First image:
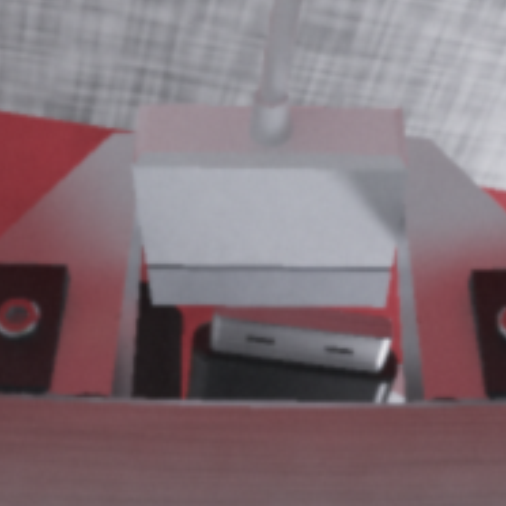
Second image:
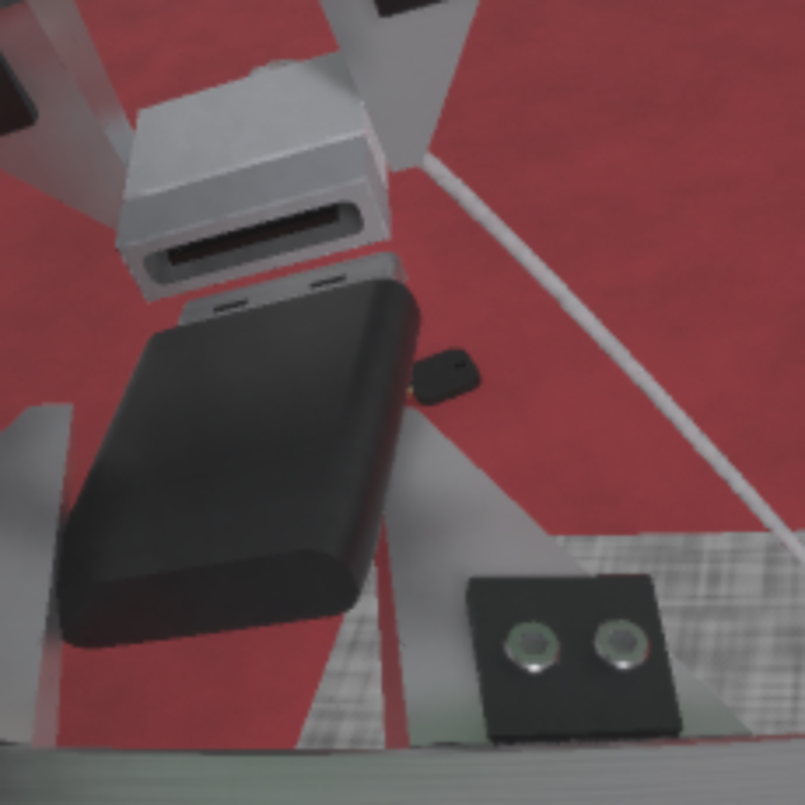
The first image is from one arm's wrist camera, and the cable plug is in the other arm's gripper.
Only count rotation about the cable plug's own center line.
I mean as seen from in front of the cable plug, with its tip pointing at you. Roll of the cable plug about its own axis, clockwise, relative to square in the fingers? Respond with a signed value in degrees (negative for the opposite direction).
25

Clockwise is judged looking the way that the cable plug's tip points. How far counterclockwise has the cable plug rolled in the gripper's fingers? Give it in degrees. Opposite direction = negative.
25

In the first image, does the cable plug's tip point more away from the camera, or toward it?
Toward
